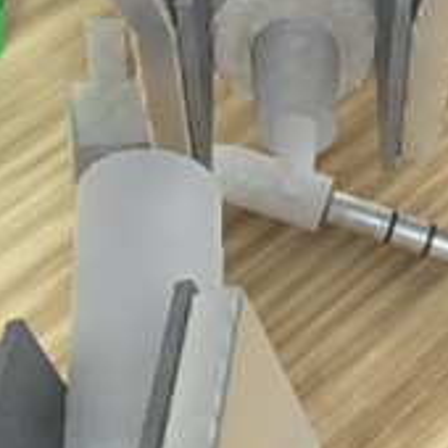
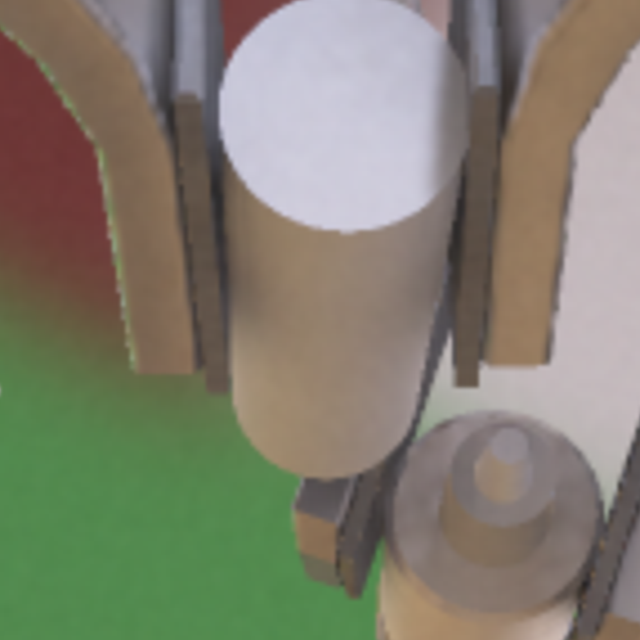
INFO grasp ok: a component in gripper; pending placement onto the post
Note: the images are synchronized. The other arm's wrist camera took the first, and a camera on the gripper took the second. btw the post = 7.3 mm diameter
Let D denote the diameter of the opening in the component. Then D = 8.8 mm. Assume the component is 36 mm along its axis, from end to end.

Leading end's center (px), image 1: [149, 194]
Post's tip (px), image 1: [296, 185]
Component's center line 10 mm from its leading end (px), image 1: [147, 300]
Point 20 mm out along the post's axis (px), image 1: [300, 410]
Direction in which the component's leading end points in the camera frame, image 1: [-0.05, -0.85, 0.52]
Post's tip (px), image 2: [509, 445]
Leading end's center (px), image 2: [325, 390]
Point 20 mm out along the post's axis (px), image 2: [536, 321]
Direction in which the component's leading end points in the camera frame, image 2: [-0.02, 0.17, 0.99]
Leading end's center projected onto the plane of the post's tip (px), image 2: [325, 392]
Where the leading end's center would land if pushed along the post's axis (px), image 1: [149, 190]

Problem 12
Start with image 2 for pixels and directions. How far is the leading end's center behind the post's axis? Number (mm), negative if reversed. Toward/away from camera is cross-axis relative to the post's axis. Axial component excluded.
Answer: 2.3

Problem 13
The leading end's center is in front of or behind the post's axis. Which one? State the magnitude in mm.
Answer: 2.3 mm behind

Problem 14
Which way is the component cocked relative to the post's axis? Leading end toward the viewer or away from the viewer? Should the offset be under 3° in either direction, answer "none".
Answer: none

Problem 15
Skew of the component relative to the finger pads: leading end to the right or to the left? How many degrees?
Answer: 2° left

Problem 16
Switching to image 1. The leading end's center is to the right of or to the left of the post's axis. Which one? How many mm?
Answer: 11.3 mm left

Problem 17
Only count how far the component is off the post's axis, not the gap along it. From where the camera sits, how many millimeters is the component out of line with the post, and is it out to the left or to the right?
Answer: 11.3 mm, to the left
